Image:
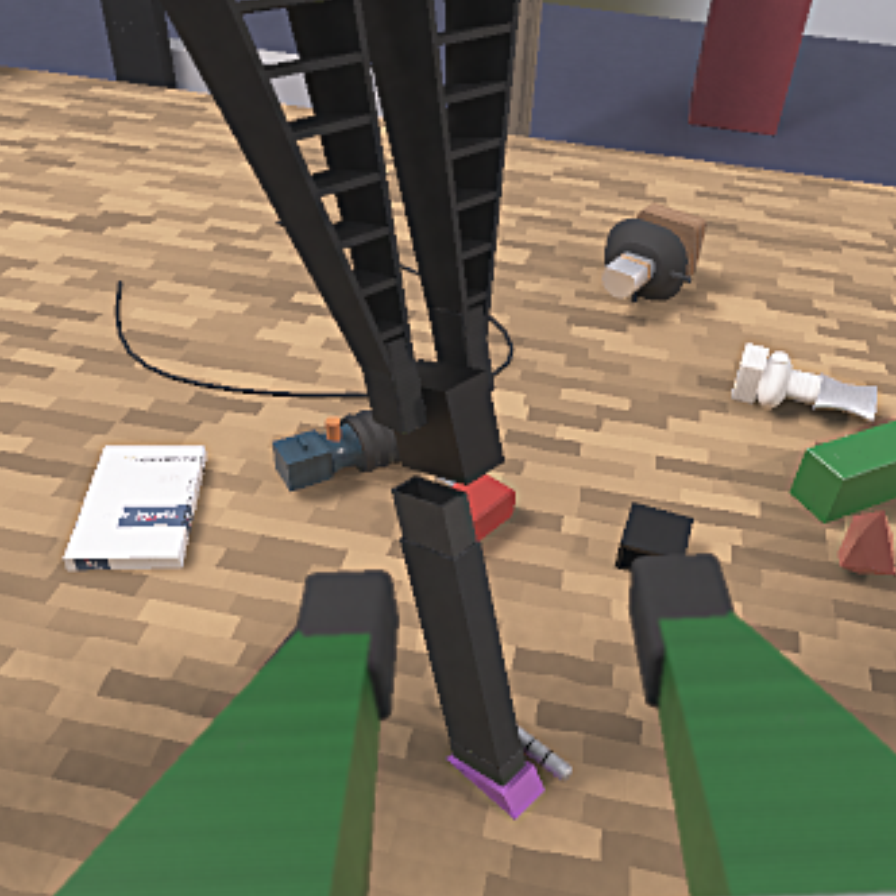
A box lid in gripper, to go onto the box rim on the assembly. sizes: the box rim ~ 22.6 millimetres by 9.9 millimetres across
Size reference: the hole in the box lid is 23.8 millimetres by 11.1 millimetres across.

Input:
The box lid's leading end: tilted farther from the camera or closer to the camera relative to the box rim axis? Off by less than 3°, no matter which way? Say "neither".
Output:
neither
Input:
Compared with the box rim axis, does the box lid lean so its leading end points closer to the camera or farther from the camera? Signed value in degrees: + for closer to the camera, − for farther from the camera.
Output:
1
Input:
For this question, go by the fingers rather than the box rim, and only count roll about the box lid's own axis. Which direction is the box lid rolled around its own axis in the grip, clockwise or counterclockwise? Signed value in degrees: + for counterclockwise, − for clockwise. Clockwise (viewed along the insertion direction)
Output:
4
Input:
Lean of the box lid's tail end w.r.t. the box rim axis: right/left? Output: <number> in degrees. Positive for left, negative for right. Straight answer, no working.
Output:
1
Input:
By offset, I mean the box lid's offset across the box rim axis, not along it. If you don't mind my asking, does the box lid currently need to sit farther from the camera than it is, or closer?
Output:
closer
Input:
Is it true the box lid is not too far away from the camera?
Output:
No
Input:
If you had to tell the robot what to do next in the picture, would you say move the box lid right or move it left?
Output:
I'd say move it left.
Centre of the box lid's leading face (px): (453, 465)
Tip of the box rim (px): (428, 490)
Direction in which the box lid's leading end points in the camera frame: [0.19, 0.87, 0.46]
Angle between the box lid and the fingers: 3°
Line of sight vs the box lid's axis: 65°
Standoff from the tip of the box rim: 3.7 mm
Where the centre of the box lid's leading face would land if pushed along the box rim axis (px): (455, 475)
